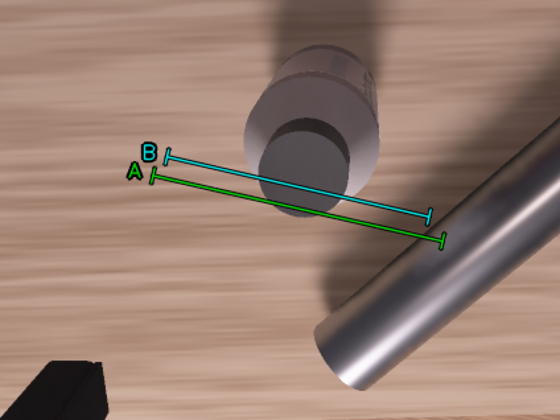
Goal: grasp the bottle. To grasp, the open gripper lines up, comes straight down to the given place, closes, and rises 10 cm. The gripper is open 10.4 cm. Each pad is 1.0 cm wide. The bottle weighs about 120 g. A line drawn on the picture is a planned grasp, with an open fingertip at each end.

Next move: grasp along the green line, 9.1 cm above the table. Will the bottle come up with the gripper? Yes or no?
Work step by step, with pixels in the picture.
Open fingertips: [153, 175] and [442, 241]
Way in: clear.
The fingers overlap it by 0.3 cm from their tips.
They only catch its edge, so the first finger pushes it aside.
Answer: No
